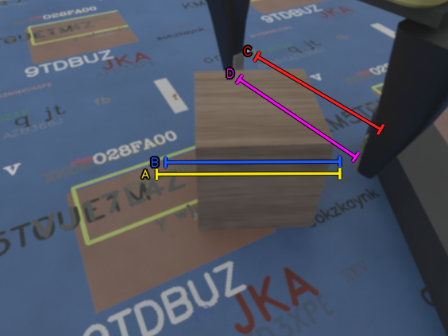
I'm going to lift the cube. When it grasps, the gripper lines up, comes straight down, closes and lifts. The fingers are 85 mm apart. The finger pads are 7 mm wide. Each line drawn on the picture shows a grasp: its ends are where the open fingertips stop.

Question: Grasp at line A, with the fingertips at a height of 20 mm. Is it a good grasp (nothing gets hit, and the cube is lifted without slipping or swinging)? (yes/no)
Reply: yes
